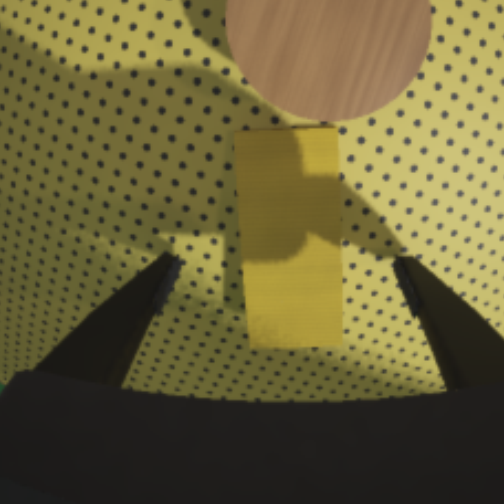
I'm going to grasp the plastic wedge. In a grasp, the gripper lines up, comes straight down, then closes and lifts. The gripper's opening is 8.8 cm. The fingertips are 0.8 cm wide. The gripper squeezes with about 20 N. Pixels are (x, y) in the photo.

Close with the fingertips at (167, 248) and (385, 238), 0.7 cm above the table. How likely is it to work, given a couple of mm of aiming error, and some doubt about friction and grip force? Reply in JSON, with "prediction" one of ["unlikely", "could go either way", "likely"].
{"prediction": "likely"}
